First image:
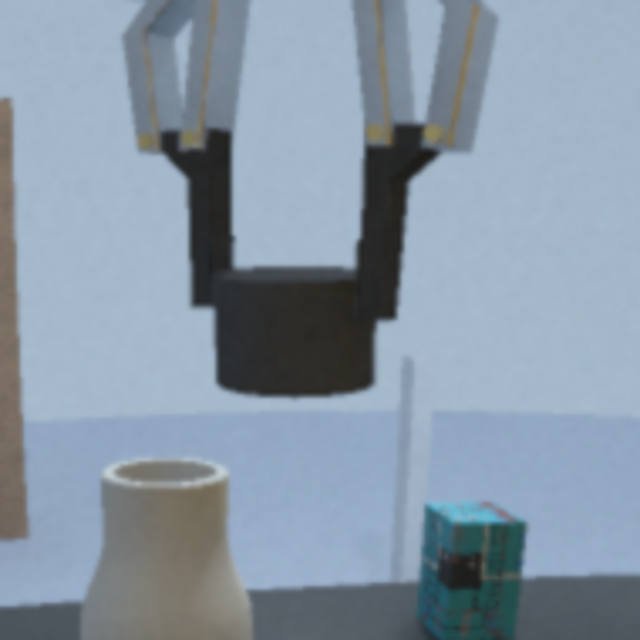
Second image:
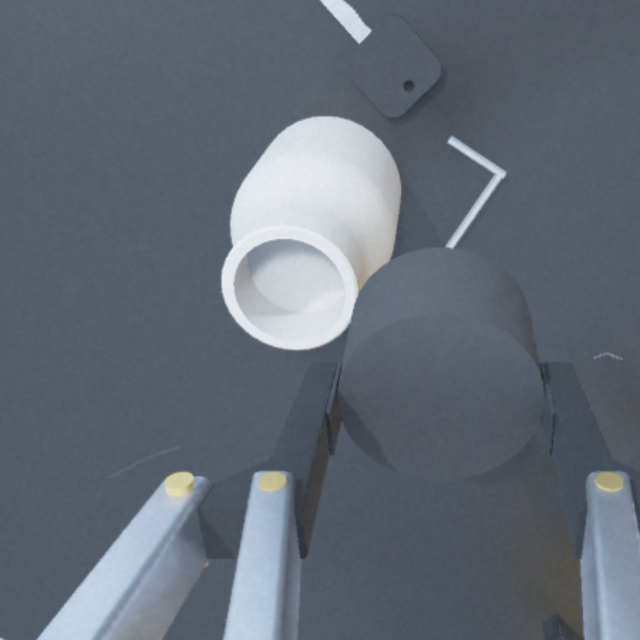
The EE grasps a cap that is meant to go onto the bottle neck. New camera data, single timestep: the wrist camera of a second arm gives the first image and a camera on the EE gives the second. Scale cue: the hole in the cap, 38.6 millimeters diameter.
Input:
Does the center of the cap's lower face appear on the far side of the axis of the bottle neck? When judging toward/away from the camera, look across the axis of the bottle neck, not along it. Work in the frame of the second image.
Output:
No
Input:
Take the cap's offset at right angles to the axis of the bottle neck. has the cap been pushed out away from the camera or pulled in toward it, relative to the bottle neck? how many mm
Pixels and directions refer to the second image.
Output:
pulled in toward the camera, 13.6 mm
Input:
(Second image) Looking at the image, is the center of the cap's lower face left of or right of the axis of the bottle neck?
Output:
Right
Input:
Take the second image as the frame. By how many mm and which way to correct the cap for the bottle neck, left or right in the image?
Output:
39.4 mm left
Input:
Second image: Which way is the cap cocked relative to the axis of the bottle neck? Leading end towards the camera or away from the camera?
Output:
Towards
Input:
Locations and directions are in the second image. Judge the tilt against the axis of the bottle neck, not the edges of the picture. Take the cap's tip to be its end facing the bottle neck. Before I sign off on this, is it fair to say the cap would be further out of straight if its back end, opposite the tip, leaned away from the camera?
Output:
Yes
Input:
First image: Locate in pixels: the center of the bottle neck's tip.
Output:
(164, 471)
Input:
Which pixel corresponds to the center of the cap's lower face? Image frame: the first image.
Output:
(296, 381)
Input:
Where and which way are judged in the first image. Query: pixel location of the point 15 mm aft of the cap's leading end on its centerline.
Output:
(295, 326)
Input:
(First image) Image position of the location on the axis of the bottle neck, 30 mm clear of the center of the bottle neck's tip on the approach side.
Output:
(163, 370)
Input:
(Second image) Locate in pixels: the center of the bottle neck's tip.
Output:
(289, 291)
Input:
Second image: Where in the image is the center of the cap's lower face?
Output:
(440, 329)
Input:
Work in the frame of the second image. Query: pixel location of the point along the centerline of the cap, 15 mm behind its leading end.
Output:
(440, 364)
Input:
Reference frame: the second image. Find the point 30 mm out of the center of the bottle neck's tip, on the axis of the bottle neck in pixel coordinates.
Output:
(268, 343)
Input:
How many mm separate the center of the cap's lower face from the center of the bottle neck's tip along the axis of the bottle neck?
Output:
30.0 mm
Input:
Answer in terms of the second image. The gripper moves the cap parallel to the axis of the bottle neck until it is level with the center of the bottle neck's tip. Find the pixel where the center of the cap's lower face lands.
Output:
(440, 278)
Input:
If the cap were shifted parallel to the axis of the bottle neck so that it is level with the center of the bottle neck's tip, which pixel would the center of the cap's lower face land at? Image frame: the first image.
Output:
(293, 489)
